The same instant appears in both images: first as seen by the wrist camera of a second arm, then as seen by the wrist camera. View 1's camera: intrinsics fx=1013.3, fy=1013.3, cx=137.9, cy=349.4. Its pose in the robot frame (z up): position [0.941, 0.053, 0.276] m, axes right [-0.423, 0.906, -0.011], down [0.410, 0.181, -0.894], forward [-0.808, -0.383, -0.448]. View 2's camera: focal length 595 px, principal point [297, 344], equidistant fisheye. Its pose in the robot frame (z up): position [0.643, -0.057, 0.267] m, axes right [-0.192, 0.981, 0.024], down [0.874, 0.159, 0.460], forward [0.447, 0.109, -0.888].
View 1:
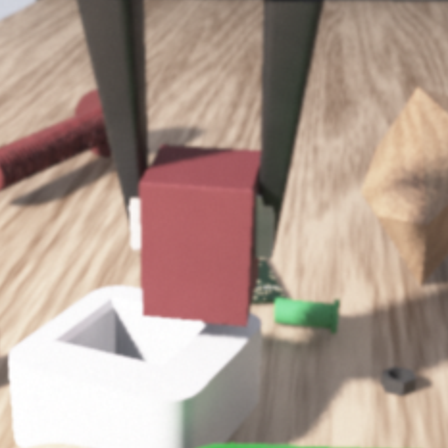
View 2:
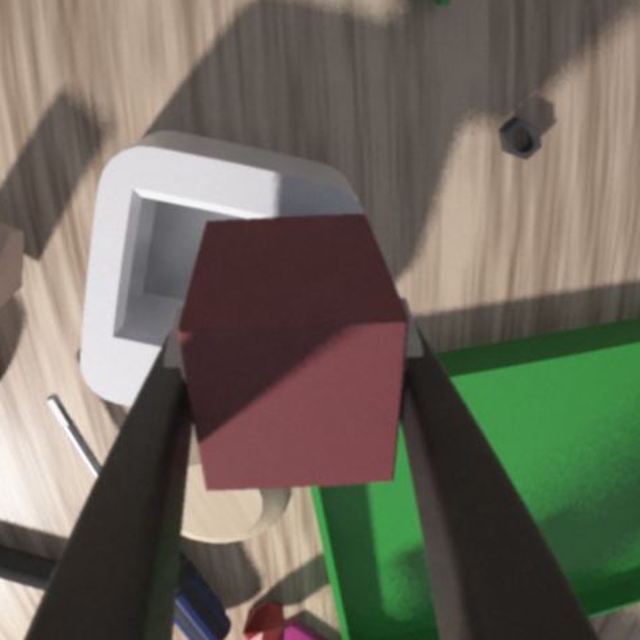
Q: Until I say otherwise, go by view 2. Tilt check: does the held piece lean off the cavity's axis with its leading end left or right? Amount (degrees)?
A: 2° left
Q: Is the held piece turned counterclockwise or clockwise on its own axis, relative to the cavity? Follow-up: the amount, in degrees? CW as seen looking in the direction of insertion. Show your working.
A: Across its leading end, its midline runs from [216, 290] to [361, 283]
Matched to the cavity, that would run from [216, 272] to [358, 300]
So it's rolled about 16° counterclockwise
=> 16° counterclockwise
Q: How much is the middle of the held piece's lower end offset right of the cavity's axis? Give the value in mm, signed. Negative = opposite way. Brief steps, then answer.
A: Leading end at [288, 286], cavity at [199, 282]
Gap along the axis ≈ 10.9 mm
Pushed straight in, it lands at [288, 267]
Its miss has a component of 85.1 px right
Scale that way ≈ 4.58 px/mm
Offset = 85.1 / 4.58 = 18.6 mm
=> 18.6
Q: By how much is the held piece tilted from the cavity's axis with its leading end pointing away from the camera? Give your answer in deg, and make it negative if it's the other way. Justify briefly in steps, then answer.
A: Leading end at [288, 286]
30 mm back along its center line: [294, 372]
If it were straight, that would be at [290, 358]
The difference has a component of 13.5 px farther from the camera
At about 5.64 px/mm, that's 13.5 / 5.64 = 2.4 mm
Its back end leans asin(2.4 / 30) = 5° that way, so its leading end points closer to the camera
=> -5
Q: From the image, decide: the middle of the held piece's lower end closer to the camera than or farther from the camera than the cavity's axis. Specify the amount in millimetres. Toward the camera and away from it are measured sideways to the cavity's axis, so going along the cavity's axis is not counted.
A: 6.7 mm closer
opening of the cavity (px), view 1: [135, 329]
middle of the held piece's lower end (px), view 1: [201, 297]
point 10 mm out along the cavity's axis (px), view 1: [134, 298]
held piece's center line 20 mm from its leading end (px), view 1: [202, 235]
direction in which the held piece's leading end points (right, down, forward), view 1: [0.01, 0.85, 0.52]
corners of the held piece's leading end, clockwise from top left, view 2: [209, 222], [362, 214], [359, 344], [223, 351]
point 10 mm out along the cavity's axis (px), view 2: [193, 300]
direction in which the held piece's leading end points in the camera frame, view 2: [-0.04, -0.53, 0.84]
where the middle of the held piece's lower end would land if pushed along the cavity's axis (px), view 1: [201, 330]
